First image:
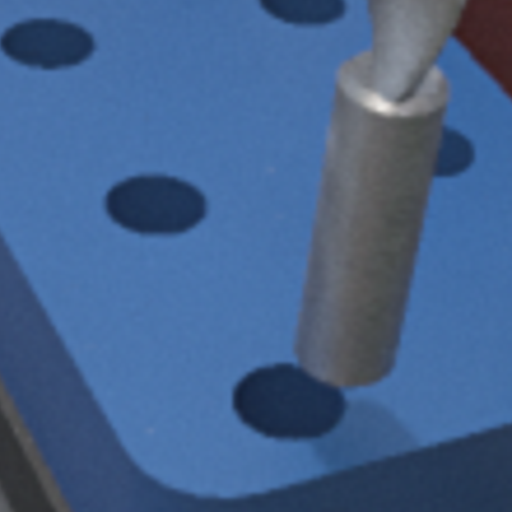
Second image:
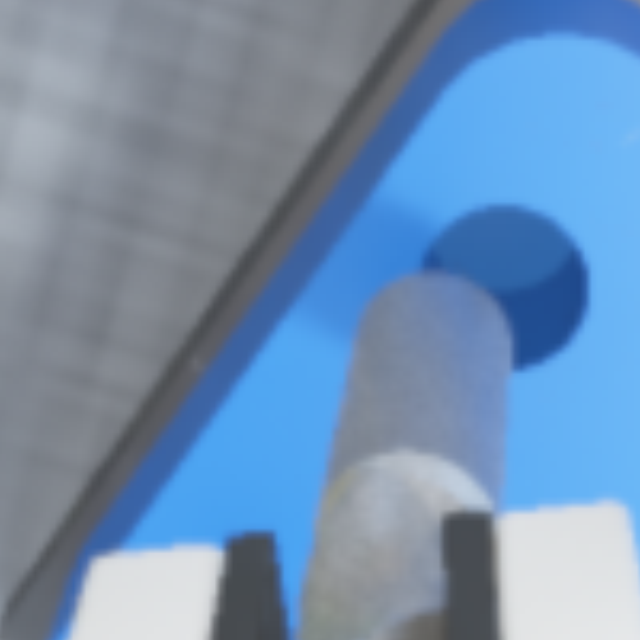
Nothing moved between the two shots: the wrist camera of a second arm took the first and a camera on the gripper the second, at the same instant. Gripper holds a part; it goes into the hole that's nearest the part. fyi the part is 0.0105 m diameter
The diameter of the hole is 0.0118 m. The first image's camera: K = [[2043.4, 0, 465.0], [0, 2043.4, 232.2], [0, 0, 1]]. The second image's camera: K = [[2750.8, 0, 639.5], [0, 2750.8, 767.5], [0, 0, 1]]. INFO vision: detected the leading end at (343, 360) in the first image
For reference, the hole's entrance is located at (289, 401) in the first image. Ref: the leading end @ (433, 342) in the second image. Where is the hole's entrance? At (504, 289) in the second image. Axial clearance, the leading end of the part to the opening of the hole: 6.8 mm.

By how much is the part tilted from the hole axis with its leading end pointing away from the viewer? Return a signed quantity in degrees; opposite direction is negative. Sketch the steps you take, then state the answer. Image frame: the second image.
If it were straight, the part would be seen about 18° from end-on
It's seen about 19° from end-on
Its tail end leans 19 - 18 = 1° away from the viewer, so its leading end points toward the viewer
=> -1
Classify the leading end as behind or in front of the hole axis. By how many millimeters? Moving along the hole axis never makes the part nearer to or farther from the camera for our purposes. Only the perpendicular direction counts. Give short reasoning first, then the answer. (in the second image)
The second image: leading end at (433, 342), hole at (504, 289)
The first image: leading end at (343, 360), hole at (289, 401)
Let g be the gap along the axis, d the offset away from the second image's camera, and s the offset to the right in the second image
s ≈ -4.7 mm
In the second image it looks 3.4 mm out along the axis: 0.29 g + 0.96 d + 0.04 s = 3.4
In the first image it looks 4.7 mm out along the axis: 0.74 g + 0.6 d + 0.29 s = 4.7
Solving: g = 6.8 mm, d = 1.7 mm
=> 1.7 mm behind
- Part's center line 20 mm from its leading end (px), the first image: (372, 202)
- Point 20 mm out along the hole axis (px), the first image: (306, 249)
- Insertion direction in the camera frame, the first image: [-0.14, 0.79, 0.59]
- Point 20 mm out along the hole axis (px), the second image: (506, 383)
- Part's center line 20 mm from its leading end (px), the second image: (418, 451)
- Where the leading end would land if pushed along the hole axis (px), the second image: (435, 312)
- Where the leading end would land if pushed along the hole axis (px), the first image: (336, 410)
